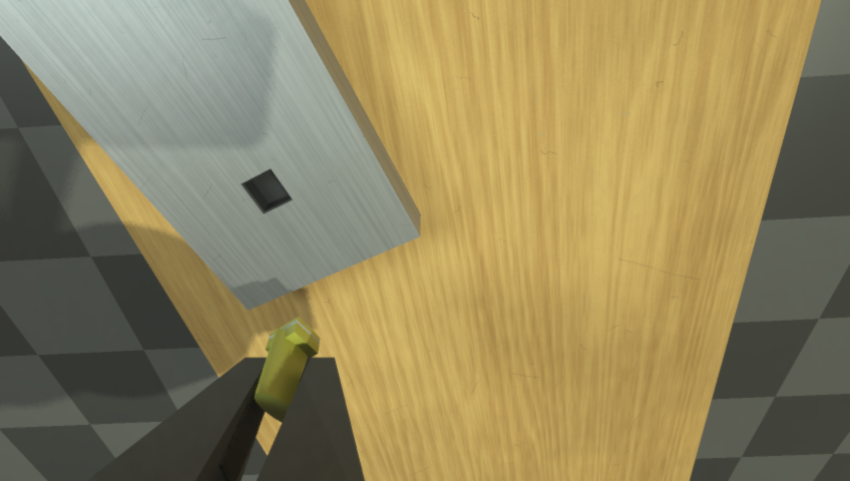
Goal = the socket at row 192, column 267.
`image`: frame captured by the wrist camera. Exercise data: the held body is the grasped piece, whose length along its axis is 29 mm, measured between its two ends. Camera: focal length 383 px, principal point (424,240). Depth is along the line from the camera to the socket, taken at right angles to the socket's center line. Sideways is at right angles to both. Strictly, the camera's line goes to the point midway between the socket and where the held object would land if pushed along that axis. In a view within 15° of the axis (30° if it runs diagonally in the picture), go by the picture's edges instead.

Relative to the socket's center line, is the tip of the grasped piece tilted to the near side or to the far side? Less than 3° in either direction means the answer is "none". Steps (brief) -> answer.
Tip at (296,330)
20 mm back along its center line: (285,381)
If it were straight, that would be at (274,383)
The difference has a component of 5.8 px to the near side
At about 2.75 px/mm, that's 5.8 / 2.75 = 2.1 mm
Its tail end leans asin(2.1 / 20) = 6° that way, so its tip points to the far side
Answer: Far side
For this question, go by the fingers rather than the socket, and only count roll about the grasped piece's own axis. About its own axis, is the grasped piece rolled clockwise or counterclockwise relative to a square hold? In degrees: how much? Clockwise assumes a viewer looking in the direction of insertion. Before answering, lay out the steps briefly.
Across its tip, its midline runs from (288,322) to (305,338)
Square in the fingers, that would run from (294,320) to (298,340)
So it's rolled about 31° counterclockwise
Answer: Counterclockwise, 31°
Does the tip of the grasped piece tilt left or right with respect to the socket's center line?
Left
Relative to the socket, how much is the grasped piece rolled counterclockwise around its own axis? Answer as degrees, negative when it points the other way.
5
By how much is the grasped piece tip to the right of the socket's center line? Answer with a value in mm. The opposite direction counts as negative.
29.6
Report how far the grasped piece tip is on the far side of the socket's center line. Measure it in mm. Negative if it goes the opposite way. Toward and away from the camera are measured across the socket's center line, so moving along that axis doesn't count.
21.1
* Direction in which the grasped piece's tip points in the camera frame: [-0.15, -0.46, 0.88]
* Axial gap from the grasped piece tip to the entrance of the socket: 26.8 mm
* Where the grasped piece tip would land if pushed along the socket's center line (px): (318,280)
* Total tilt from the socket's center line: 9°
